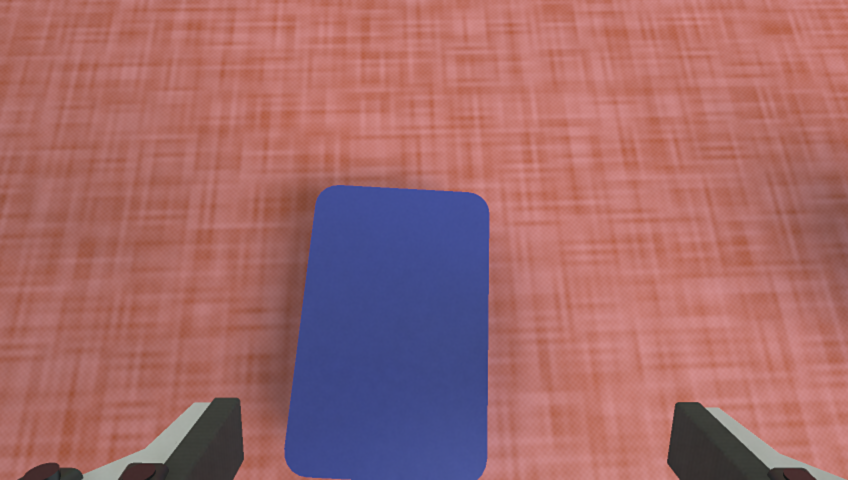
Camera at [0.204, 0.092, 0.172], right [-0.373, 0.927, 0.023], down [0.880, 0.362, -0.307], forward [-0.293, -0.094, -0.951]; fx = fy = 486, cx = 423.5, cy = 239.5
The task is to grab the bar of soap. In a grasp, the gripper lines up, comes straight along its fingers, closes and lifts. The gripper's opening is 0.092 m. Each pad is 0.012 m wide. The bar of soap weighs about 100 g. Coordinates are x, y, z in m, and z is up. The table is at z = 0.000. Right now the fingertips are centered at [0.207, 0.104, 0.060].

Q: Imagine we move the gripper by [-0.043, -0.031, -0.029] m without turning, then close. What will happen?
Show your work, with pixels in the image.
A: Open fingertips: [251, 239] and [553, 244]
Their height above the table: 0.031 m
Way in: clear.
Between the pads: nothing. They close 0.003 m short of it.
Answer: The fingers miss it, and close on air.

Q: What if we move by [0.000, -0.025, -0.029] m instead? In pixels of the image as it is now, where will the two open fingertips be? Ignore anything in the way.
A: [198, 386] and [530, 390]

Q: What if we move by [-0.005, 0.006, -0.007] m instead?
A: [288, 416] and [685, 420]
